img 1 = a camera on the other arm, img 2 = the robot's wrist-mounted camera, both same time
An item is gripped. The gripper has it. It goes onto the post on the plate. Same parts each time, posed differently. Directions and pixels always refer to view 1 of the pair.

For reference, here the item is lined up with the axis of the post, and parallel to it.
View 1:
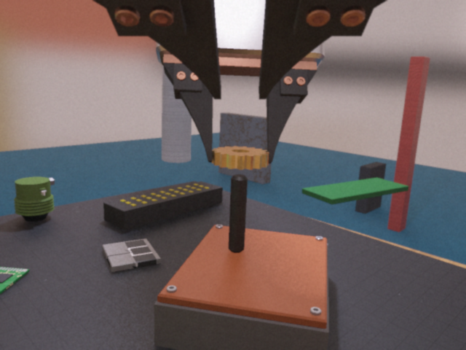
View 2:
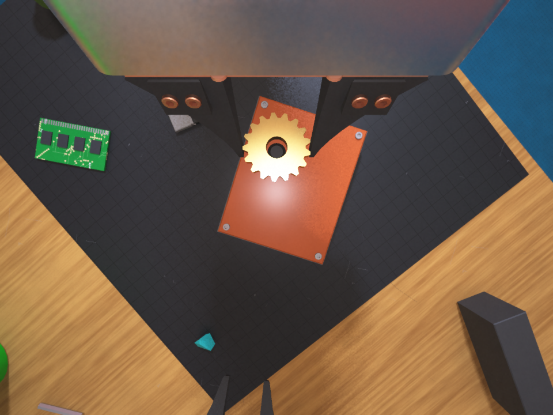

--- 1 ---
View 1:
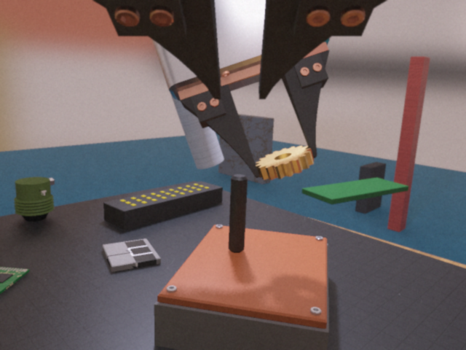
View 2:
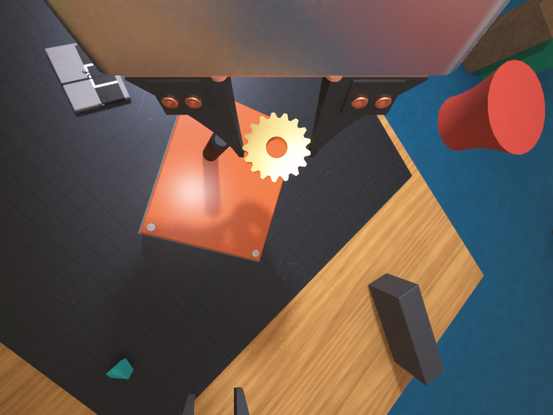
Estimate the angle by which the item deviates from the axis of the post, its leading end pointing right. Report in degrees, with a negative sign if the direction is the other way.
20
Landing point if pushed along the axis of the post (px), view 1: [285, 178]
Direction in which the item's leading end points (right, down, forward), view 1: [0.31, 0.91, 0.27]

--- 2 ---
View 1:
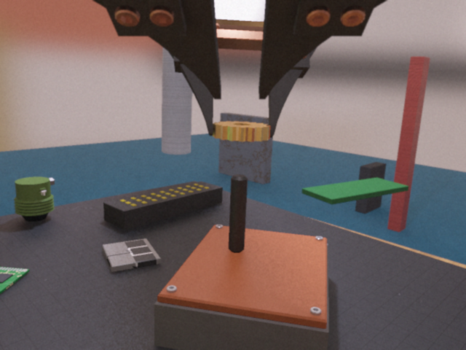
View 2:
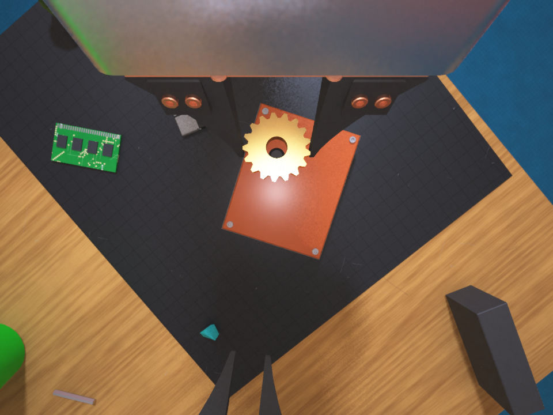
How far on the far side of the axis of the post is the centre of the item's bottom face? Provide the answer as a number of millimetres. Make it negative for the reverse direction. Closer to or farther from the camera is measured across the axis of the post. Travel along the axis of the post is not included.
0
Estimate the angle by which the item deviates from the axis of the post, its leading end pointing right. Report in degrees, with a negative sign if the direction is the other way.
0
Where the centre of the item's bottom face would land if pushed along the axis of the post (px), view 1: [239, 175]
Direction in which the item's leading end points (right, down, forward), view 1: [-0.04, 0.97, 0.23]

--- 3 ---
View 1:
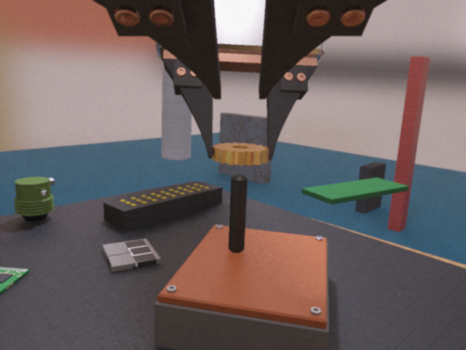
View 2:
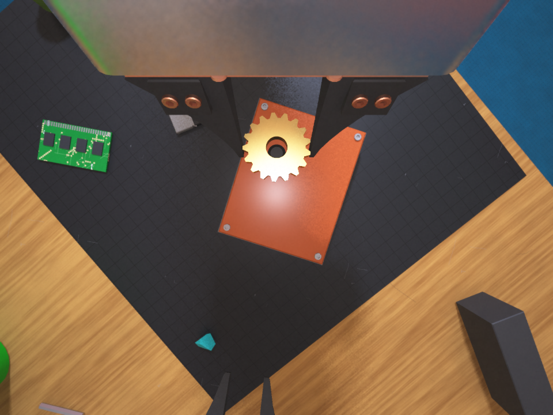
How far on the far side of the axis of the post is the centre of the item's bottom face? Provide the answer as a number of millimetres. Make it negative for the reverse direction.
0
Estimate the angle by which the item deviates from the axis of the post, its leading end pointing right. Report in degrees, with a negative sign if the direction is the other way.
0
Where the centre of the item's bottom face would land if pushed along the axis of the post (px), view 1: [239, 175]
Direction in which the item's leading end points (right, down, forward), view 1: [-0.04, 0.97, 0.23]

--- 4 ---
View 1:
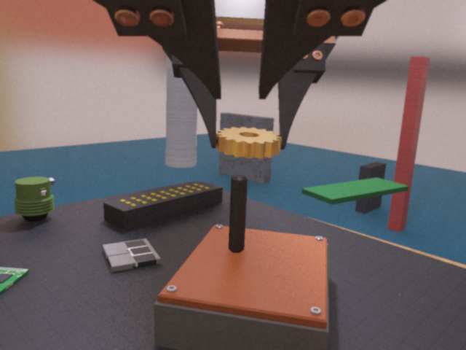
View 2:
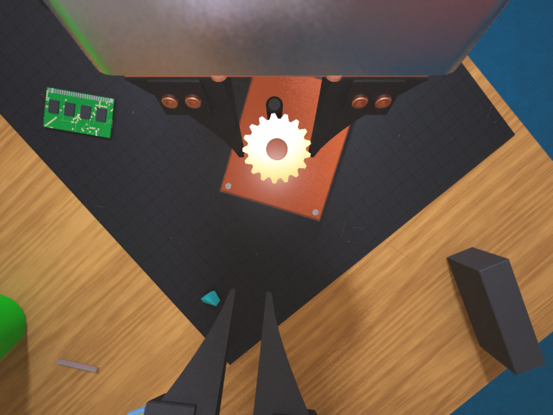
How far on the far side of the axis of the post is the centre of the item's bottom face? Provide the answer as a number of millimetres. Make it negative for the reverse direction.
-29
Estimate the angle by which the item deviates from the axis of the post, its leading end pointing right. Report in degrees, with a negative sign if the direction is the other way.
-1
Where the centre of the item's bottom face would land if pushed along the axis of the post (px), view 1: [246, 188]
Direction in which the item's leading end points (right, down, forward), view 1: [-0.07, 0.94, 0.33]

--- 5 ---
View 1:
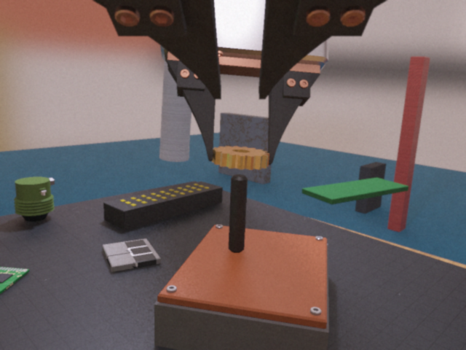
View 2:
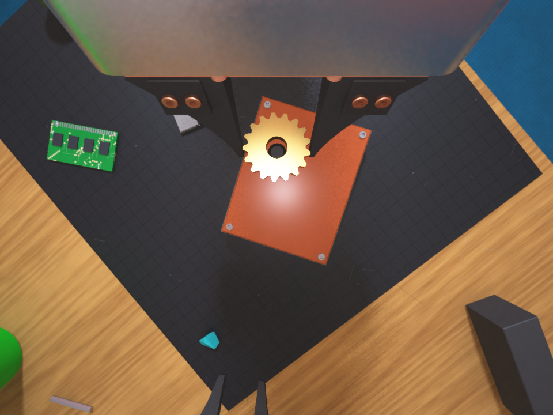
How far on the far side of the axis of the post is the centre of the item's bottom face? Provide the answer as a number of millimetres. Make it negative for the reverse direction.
0
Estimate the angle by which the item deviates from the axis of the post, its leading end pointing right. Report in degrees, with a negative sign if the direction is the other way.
-2
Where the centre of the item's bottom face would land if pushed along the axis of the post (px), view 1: [239, 175]
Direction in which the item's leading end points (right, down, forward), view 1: [-0.08, 0.97, 0.22]
